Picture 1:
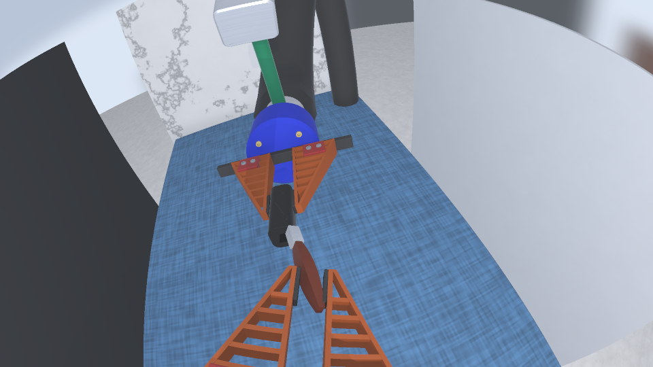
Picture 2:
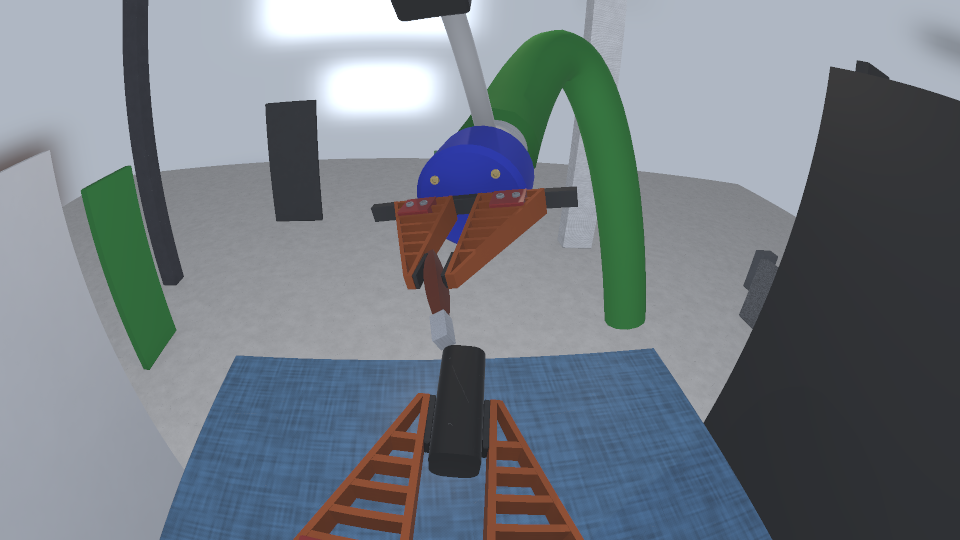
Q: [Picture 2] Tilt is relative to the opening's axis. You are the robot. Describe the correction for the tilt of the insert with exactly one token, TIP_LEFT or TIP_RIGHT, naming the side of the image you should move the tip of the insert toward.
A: TIP_LEFT
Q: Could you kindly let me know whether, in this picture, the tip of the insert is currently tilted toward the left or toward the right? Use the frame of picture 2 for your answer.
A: The tip is tilted toward the right.
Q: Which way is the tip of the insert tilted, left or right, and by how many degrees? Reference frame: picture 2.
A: Right, 12 degrees
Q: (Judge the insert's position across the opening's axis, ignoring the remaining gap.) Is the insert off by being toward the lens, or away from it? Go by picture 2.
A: Toward the lens, 6.6 mm.
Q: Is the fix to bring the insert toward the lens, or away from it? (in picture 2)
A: Away from the lens, 6.6 mm.
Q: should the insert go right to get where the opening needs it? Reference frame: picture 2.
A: yes
